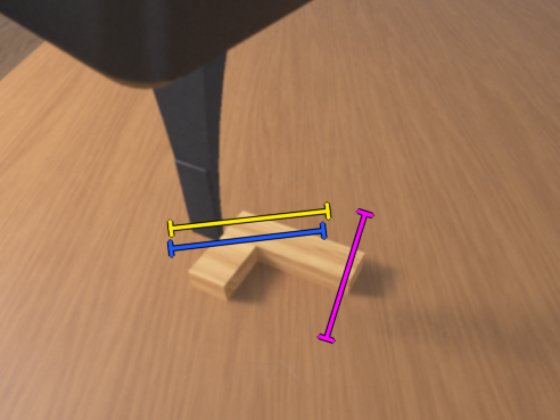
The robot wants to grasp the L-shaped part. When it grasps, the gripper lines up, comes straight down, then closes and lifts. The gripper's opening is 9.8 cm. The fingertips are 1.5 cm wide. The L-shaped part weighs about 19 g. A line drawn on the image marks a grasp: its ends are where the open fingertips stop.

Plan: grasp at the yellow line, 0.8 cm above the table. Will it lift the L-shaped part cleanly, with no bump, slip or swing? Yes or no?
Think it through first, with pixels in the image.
Open fingertips: [170, 228] and [327, 211]
Way in: clear.
The fingers overlap it by 0.5 cm from their tips.
They meet a corner or a slope.
That's too steep for friction to hold.
Answer: No
